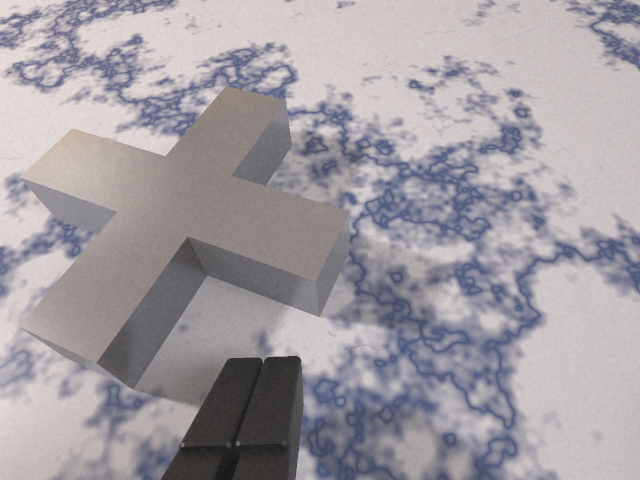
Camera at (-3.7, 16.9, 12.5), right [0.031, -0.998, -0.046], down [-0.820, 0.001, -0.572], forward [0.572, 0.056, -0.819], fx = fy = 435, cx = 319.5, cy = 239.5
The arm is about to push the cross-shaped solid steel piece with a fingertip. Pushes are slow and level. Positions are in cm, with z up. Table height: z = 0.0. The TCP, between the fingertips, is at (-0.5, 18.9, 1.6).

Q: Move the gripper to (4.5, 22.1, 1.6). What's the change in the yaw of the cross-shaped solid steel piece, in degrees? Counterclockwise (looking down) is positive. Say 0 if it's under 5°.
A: 0

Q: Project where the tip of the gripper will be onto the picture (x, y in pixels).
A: (182, 222)

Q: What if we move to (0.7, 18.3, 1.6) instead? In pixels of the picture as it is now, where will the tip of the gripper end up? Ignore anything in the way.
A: (291, 338)

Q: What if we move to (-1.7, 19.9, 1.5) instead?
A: (219, 433)

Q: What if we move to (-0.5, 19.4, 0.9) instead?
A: (248, 390)

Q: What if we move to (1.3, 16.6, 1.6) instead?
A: (355, 318)

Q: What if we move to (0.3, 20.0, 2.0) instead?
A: (223, 343)
